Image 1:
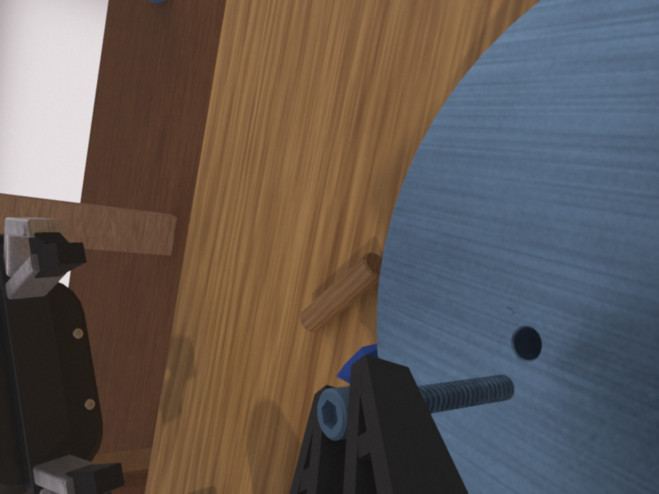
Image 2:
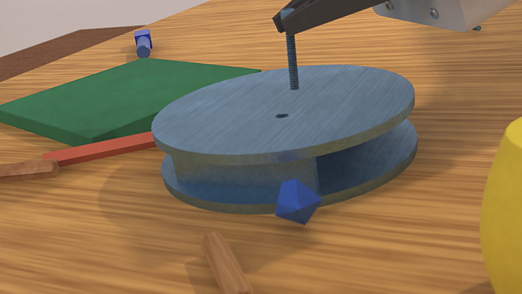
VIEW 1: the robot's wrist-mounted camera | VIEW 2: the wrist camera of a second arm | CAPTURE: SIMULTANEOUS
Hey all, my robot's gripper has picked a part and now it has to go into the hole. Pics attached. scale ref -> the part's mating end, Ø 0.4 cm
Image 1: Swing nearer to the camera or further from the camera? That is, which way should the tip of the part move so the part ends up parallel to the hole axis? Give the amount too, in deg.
further, 1°
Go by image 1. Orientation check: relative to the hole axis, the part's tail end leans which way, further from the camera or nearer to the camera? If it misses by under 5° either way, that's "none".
none
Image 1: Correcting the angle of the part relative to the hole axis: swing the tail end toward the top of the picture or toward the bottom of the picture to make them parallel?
up
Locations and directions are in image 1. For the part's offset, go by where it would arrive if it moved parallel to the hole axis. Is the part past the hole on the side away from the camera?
No
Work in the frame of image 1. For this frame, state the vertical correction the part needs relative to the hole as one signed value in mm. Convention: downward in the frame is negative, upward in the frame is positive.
+6.7 mm
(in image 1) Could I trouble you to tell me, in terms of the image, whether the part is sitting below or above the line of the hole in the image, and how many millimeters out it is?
Below, 6.7 mm
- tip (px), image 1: [505, 387]
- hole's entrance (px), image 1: [526, 343]
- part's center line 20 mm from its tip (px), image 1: [409, 402]
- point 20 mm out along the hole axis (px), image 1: [444, 344]
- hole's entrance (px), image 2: [282, 115]
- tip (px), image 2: [294, 89]
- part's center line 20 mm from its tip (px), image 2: [290, 42]
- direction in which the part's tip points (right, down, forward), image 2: [0.11, 0.92, 0.38]
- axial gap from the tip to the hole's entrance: 10.0 mm
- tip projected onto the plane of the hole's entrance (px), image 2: [297, 111]
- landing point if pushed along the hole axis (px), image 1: [543, 384]
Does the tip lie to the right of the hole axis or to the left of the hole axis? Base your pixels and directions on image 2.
right
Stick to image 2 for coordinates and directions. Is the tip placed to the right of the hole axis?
yes
